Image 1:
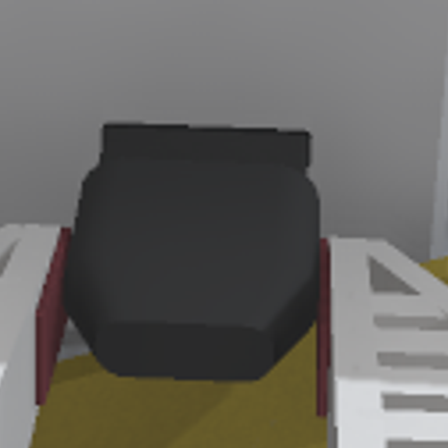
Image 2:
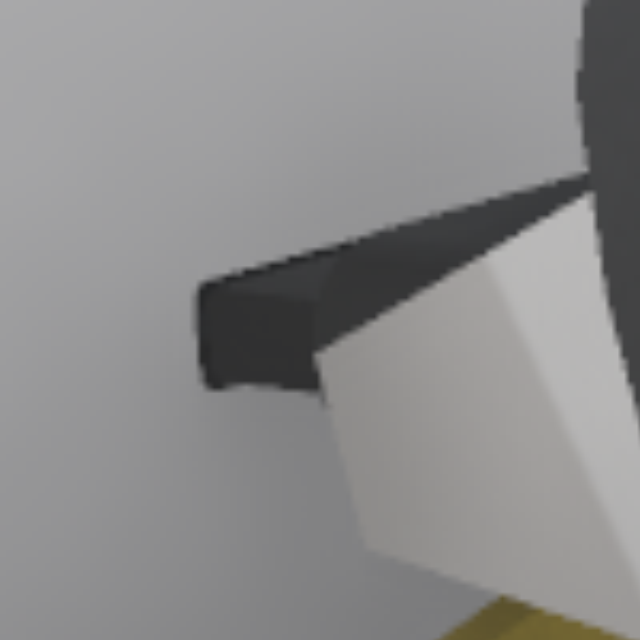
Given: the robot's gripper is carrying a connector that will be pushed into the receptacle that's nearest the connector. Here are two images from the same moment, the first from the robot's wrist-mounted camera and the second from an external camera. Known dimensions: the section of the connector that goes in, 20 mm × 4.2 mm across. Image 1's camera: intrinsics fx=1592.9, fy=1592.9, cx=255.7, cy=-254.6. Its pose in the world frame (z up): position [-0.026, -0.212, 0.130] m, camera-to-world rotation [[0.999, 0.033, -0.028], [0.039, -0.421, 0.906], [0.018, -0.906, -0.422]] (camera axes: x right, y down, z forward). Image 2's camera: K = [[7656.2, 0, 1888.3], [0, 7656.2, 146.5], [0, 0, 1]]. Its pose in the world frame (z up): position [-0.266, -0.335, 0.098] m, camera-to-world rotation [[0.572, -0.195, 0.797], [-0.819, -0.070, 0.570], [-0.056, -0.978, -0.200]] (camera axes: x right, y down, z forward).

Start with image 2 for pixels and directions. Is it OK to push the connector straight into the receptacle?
Yes. It's lined up and straight, so slide it straight in.

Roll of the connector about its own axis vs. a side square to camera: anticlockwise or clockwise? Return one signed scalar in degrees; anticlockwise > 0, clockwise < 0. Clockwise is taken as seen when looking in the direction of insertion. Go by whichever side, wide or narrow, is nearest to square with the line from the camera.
16.9
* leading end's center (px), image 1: (206, 146)
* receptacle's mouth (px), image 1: (206, 146)
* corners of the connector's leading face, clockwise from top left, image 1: (104, 125), (307, 133), (306, 167), (105, 159)
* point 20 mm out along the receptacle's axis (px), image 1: (191, 294)
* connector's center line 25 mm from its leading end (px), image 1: (185, 337)
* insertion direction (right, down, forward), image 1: [0.04, -0.42, 0.91]
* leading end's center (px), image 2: (373, 288)
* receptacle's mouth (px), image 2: (371, 290)
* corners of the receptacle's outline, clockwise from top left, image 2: (191, 284), (533, 189), (543, 295), (202, 396)
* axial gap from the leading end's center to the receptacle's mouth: 0.2 mm
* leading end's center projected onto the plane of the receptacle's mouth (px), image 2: (370, 288)
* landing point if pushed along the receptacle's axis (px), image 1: (206, 145)
